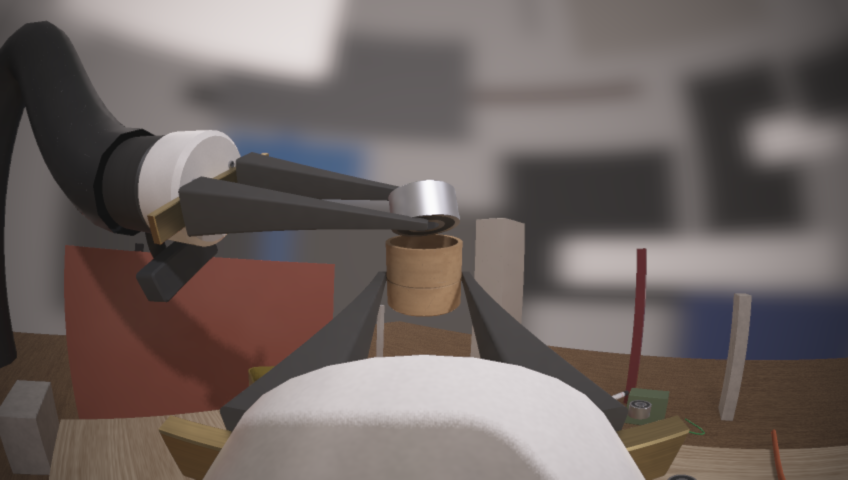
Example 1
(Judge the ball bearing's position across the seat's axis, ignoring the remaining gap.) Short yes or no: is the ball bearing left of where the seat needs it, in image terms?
No
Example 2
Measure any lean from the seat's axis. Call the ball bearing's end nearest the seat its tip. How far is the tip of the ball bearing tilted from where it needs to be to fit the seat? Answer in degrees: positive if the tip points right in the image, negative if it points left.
+7°
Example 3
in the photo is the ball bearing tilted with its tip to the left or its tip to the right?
right
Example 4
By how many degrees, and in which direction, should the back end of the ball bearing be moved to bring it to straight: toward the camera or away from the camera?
28°, toward the camera
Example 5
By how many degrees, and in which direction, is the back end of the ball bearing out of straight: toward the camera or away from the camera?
28°, away from the camera
